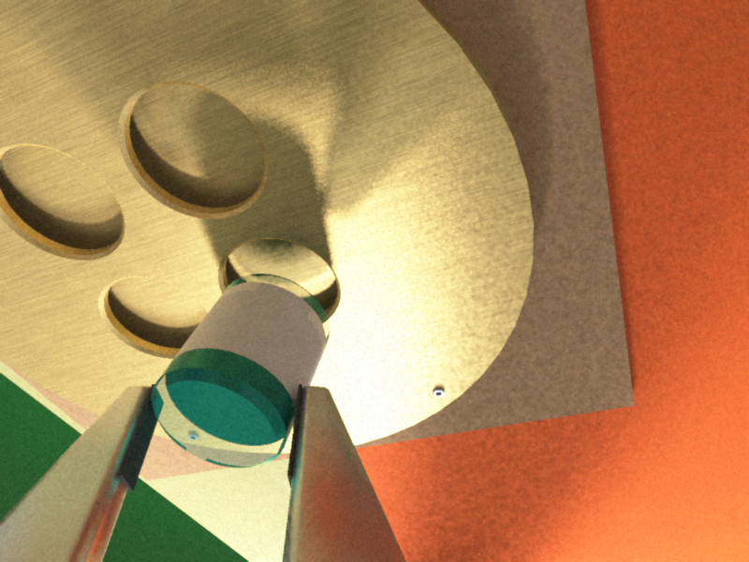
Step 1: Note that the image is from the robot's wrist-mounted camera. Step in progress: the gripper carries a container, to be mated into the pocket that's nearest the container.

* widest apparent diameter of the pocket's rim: 118 px
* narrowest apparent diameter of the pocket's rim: 85 px
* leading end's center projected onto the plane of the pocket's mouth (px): (282, 300)
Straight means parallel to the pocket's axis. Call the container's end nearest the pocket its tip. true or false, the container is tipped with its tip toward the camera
false
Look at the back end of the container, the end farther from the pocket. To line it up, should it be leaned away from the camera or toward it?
Away
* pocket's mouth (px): (279, 288)
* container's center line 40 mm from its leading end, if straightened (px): (241, 432)
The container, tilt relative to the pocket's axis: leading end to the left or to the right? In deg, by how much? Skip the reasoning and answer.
right, 9°
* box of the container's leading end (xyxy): [230, 275, 325, 354]
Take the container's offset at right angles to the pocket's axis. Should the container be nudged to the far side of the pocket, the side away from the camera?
No
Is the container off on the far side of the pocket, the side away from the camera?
Yes
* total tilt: 9°
